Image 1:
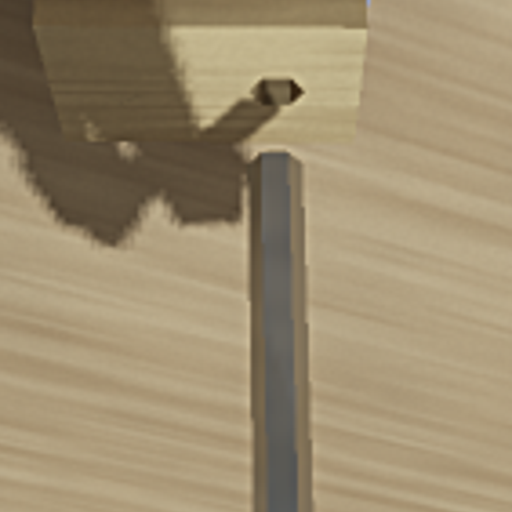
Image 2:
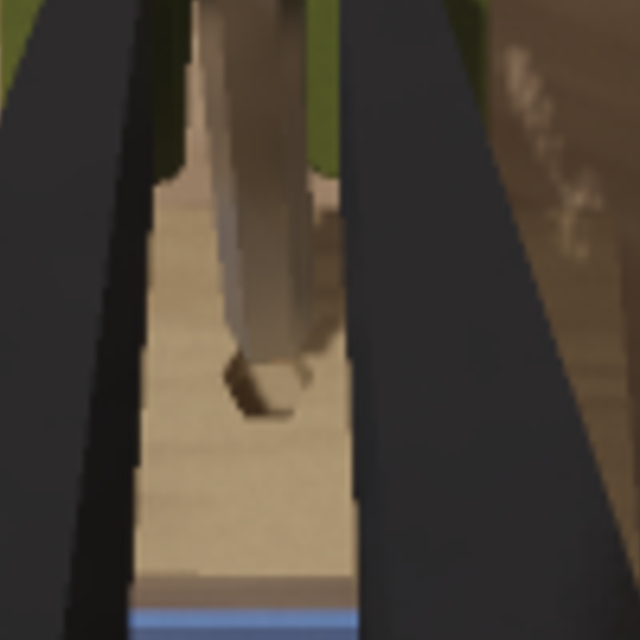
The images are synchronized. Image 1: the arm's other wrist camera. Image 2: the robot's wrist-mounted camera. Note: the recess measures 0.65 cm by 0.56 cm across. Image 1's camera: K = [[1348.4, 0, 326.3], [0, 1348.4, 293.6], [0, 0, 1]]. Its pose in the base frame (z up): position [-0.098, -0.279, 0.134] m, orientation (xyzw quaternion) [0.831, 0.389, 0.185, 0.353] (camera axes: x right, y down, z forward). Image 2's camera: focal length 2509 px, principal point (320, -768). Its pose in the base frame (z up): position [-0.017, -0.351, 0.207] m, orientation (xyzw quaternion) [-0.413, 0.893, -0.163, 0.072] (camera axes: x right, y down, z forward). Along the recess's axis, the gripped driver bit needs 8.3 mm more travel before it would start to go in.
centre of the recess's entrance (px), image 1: (276, 91)
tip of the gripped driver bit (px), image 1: (275, 160)
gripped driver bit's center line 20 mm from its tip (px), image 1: (279, 331)
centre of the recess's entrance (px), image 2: (267, 375)
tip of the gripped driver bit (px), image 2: (270, 324)
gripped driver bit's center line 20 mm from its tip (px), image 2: (263, 206)
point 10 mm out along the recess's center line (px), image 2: (266, 330)
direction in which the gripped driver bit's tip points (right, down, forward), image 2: [0.01, 0.68, 0.73]
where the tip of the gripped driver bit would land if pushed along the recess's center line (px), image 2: (271, 362)
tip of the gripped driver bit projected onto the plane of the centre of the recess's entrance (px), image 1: (274, 95)

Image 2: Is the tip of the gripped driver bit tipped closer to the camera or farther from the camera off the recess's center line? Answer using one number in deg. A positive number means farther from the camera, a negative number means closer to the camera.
-3

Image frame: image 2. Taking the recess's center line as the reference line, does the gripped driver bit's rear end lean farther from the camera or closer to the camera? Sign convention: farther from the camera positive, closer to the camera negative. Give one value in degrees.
+3

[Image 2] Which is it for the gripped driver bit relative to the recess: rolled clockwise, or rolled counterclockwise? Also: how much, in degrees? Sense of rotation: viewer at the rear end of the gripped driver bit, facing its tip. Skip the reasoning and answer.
2 degrees counterclockwise

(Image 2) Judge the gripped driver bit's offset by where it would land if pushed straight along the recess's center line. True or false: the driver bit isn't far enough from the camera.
False

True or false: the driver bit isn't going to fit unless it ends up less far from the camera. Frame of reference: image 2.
True

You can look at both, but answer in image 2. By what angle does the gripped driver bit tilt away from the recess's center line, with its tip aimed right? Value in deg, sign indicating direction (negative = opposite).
+1

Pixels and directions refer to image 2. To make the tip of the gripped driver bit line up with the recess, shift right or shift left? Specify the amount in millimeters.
0.3 mm left
